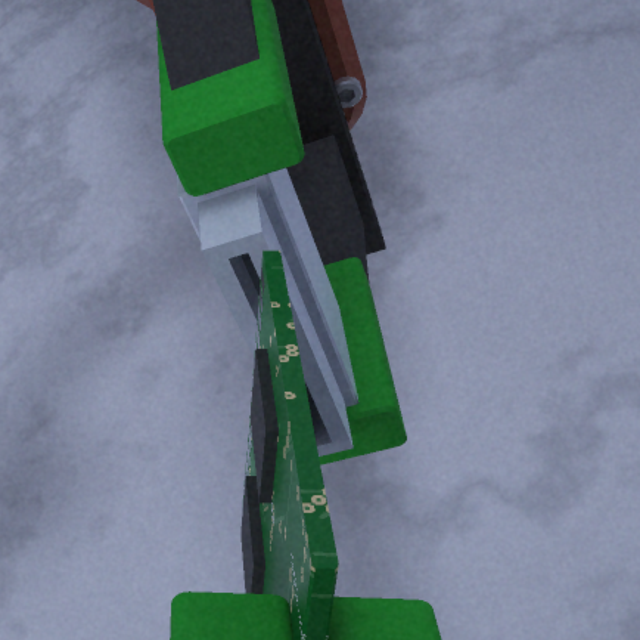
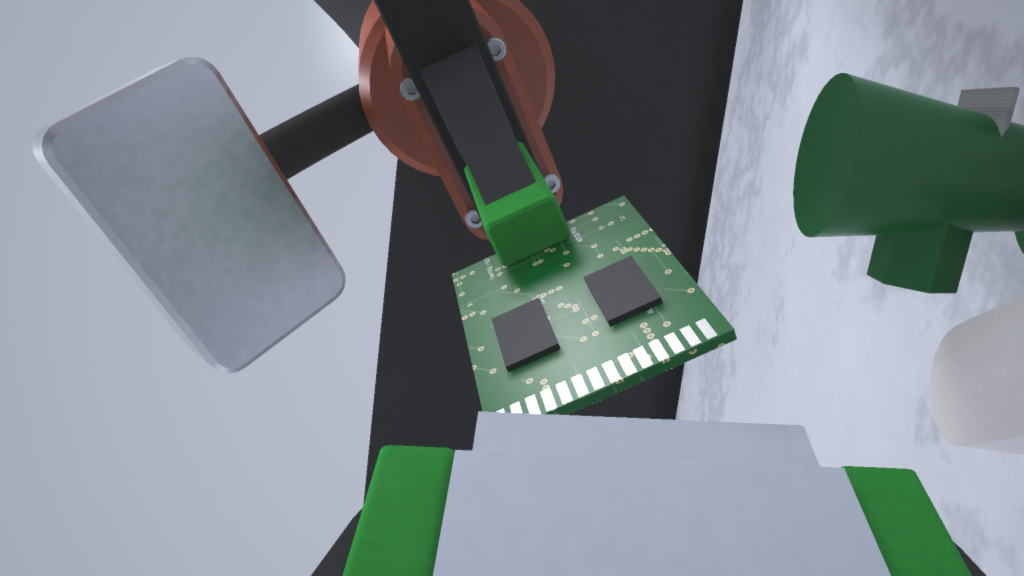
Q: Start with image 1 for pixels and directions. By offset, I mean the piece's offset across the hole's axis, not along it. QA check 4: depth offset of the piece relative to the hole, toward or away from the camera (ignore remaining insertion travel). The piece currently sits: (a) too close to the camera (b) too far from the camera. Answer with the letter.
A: a

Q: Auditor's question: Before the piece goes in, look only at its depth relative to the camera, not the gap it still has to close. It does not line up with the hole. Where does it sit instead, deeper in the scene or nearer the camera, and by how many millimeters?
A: Nearer the camera, 1.9 mm

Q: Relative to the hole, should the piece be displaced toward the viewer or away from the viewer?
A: Away from the viewer

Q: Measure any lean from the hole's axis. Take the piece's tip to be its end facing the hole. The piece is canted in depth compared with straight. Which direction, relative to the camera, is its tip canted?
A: Away from the camera

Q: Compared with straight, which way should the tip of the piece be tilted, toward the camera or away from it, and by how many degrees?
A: Toward the camera, 14°

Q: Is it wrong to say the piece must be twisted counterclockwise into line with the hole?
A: No

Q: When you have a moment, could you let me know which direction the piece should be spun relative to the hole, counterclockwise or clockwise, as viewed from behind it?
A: Counterclockwise

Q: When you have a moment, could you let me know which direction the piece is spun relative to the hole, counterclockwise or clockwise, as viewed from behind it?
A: Clockwise

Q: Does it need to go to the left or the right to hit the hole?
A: right

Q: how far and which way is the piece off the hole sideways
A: 2.9 mm left

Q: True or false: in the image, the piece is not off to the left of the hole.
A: False
